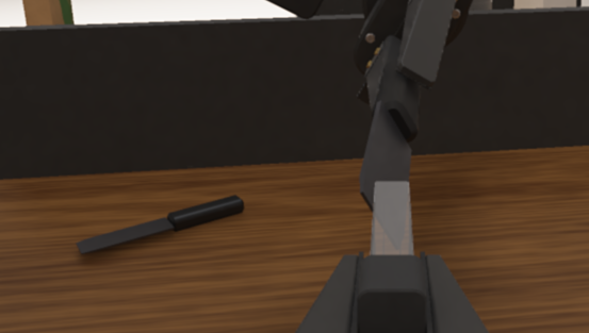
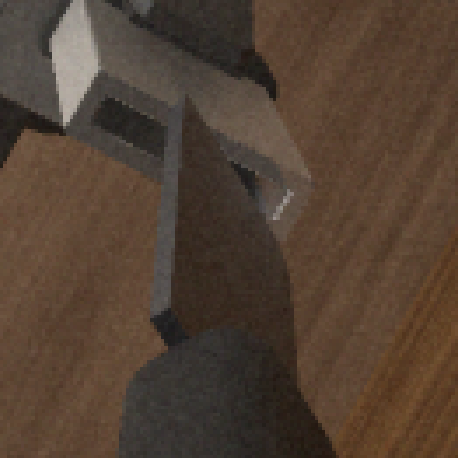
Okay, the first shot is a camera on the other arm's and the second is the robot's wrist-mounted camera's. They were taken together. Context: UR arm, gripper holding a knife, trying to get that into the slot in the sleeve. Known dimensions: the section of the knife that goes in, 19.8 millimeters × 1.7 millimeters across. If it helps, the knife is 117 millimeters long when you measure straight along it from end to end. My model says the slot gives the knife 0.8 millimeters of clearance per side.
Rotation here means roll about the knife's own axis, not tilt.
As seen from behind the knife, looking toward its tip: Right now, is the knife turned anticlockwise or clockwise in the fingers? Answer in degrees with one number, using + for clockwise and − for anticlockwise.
-30

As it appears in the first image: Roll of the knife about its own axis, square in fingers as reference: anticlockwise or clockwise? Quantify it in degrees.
30 deg clockwise
